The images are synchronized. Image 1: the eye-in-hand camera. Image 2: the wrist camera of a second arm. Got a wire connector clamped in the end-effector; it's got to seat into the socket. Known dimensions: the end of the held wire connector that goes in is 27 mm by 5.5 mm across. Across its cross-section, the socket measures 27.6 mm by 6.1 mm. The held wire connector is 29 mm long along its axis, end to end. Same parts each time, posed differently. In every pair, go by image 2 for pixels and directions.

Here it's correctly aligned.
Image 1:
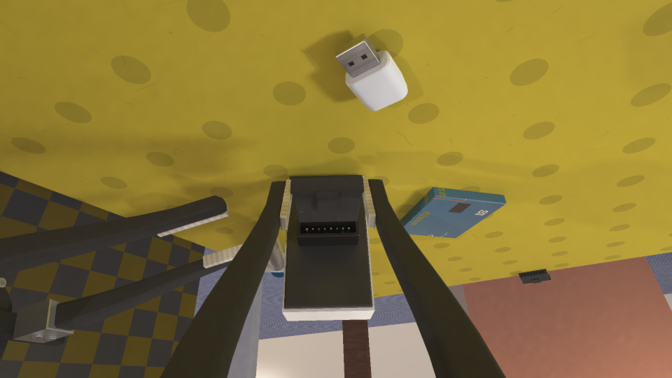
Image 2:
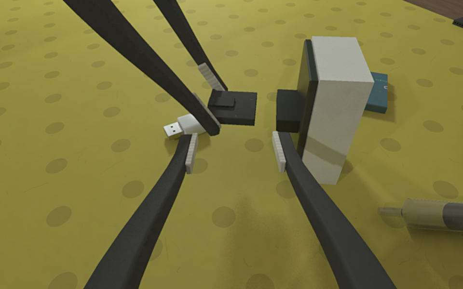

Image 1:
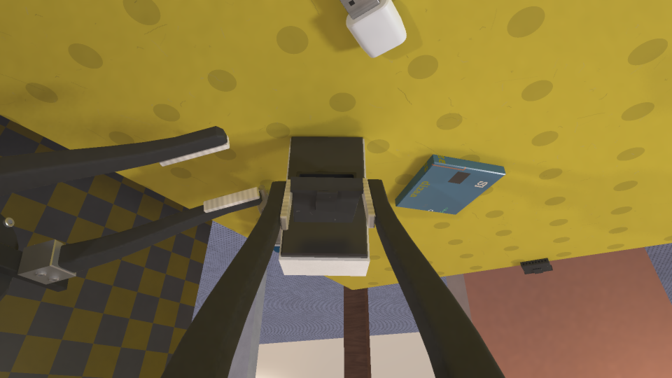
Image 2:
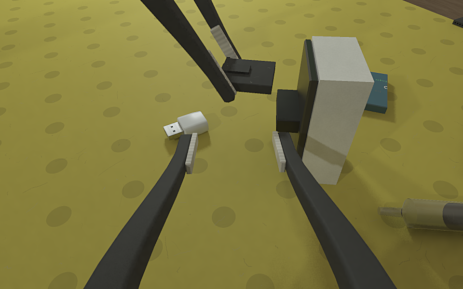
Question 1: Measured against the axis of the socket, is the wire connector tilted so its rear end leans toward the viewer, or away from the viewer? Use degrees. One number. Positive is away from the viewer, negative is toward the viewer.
3
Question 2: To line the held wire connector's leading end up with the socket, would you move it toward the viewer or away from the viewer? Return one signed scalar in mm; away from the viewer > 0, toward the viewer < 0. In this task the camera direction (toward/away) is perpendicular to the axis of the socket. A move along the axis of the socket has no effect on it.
14
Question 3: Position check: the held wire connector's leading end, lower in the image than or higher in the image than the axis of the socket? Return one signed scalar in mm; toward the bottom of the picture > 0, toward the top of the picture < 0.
-18

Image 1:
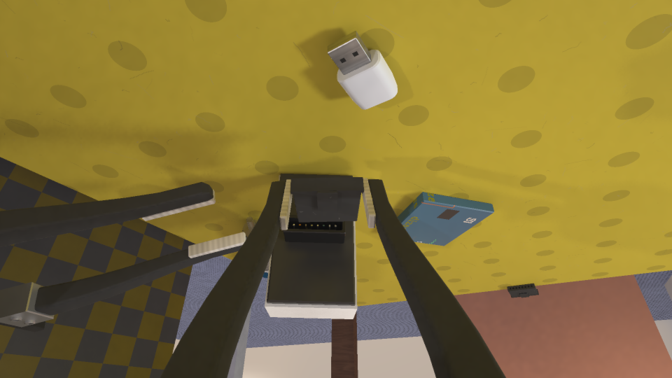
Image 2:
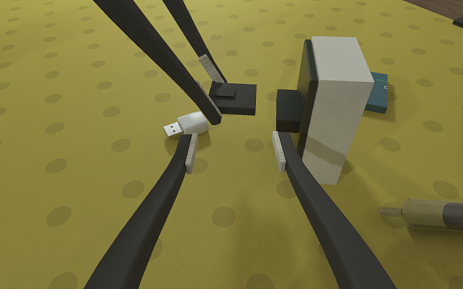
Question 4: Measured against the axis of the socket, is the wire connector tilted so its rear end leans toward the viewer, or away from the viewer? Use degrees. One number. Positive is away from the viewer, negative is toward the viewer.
-2
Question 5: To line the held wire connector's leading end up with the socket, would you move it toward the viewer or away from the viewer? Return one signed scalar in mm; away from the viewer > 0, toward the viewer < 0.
-3
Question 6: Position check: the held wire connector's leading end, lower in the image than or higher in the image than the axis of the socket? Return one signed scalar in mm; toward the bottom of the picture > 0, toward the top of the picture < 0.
-6
